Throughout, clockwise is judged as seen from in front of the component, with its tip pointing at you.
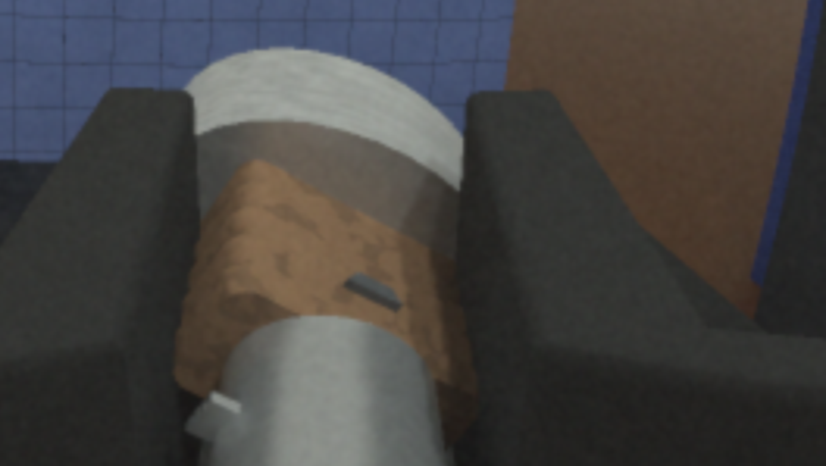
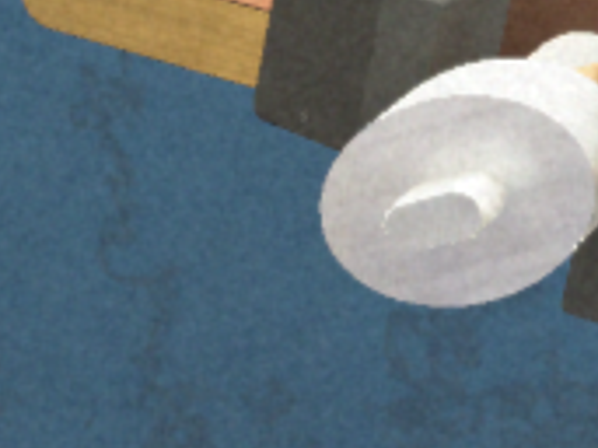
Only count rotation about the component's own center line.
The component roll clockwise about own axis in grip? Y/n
no

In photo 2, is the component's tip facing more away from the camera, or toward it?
toward
